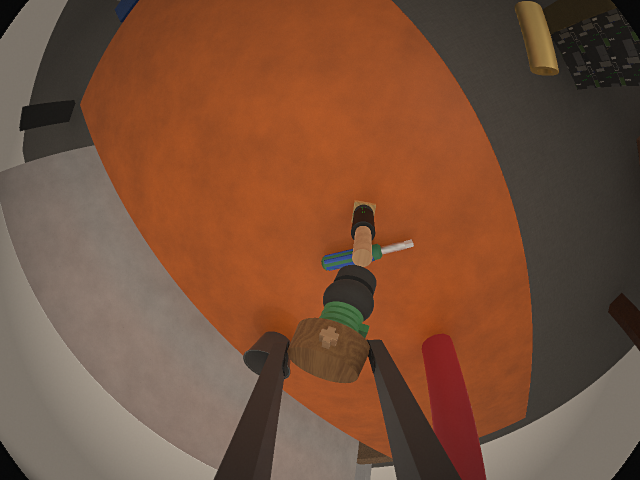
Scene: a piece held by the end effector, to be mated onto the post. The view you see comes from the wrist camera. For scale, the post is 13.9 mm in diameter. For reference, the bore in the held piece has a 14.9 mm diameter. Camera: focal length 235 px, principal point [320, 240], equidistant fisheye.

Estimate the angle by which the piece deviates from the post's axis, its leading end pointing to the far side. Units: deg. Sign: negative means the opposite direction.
-13

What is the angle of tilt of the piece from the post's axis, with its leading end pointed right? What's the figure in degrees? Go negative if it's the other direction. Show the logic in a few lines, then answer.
Leading end at [356, 279]
50 mm back along its center line: [325, 357]
If it were straight, that would be at [350, 347]
The difference has a component of 24.4 px left
At about 2.4 px/mm, that's 24.4 / 2.4 = 10.2 mm
Its back end leans asin(10.2 / 50) = 12° that way, so its leading end points right
Answer: 12

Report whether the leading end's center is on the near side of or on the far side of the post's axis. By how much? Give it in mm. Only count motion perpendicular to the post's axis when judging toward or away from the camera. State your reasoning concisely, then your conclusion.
Leading end at [356, 279], post at [362, 258]
Gap along the axis ≈ 30.1 mm
Pushed straight on, it lands at [358, 255]
Its miss has a component of 2.1 px to the near side
Scale that way ≈ 1.31 px/mm
Offset = 2.1 / 1.31 = 1.6 mm
Answer: 1.6 mm to the near side

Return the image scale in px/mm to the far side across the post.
1.3

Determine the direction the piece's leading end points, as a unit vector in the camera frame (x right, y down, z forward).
[0.37, -0.57, 0.73]

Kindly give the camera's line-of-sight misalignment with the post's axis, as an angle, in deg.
28

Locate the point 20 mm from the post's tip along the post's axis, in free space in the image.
[361, 273]
